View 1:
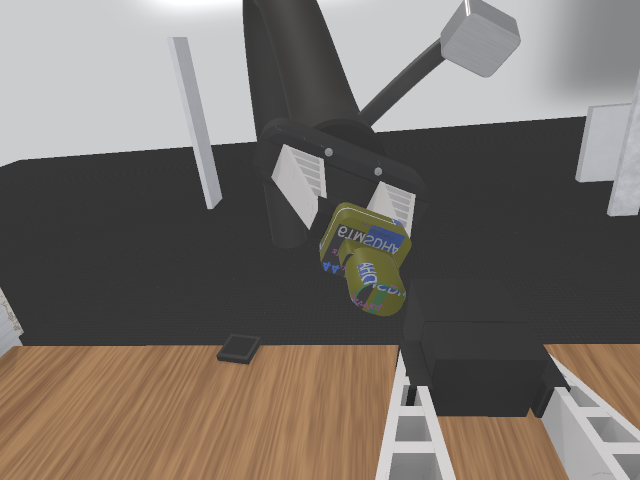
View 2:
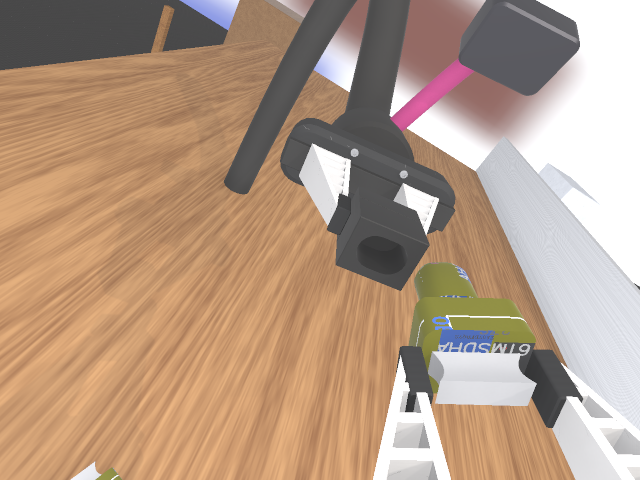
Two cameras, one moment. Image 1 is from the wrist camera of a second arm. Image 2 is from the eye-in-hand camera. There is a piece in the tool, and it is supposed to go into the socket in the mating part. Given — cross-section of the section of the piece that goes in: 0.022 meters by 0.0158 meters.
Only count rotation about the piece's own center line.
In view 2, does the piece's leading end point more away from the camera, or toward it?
Away
